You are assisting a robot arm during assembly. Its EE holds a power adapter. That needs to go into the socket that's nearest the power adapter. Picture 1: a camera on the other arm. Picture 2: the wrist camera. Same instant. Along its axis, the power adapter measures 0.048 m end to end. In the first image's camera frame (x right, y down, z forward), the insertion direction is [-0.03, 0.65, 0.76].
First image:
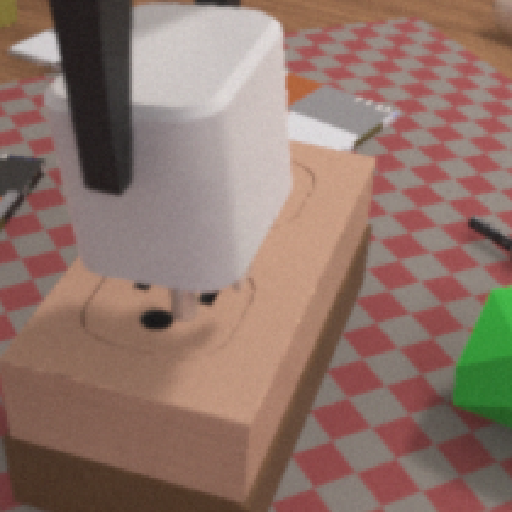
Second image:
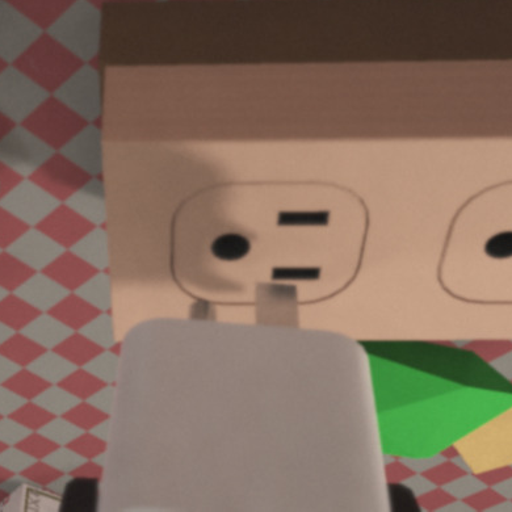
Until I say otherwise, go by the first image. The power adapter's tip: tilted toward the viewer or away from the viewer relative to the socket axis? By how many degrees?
3° away

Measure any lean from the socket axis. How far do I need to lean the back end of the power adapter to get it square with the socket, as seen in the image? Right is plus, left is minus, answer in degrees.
7°

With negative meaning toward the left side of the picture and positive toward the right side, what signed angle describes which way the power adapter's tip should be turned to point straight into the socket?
-7°

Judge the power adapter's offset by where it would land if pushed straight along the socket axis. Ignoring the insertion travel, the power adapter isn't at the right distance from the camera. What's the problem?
It's too close to the camera.

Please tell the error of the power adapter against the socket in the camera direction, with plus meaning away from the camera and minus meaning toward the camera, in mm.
-7 mm

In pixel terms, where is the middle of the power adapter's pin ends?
[198, 293]

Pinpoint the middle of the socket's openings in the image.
[169, 300]

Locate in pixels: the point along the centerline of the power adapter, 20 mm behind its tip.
[186, 201]

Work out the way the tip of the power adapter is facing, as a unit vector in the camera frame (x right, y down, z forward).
[0.09, 0.61, 0.79]

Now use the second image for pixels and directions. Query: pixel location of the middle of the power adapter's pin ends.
[239, 311]

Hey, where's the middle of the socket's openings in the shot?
[267, 247]

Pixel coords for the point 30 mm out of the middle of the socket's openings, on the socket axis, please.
[289, 406]

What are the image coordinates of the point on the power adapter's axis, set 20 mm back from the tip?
[238, 411]

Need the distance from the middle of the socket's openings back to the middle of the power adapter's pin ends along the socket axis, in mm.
7

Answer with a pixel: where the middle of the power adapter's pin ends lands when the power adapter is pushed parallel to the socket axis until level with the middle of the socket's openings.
[235, 278]

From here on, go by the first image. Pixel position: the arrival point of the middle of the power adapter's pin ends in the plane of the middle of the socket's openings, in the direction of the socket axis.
[198, 324]
